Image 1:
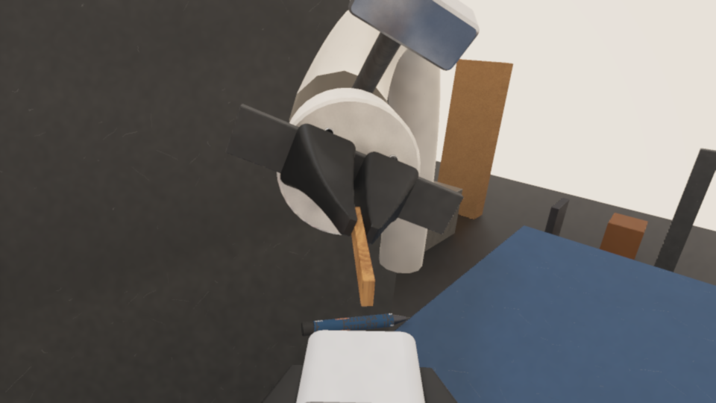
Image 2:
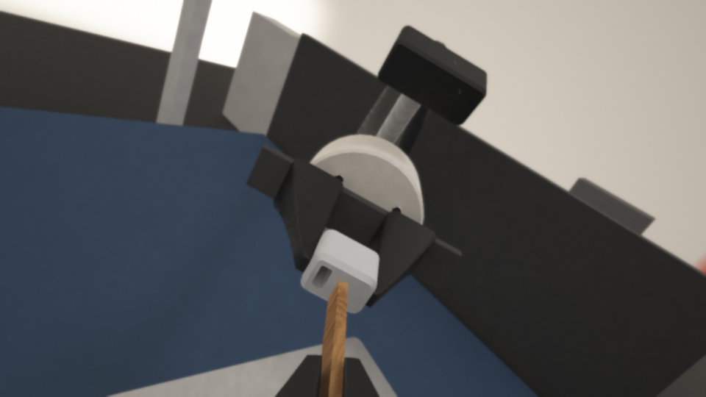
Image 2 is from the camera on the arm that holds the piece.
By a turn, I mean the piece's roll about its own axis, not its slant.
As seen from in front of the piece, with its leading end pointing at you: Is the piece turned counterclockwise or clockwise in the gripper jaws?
Counterclockwise
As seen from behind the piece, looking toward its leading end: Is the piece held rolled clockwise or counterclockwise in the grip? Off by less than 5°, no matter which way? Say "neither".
Clockwise
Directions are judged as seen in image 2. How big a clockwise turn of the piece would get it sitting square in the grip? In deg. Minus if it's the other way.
-21
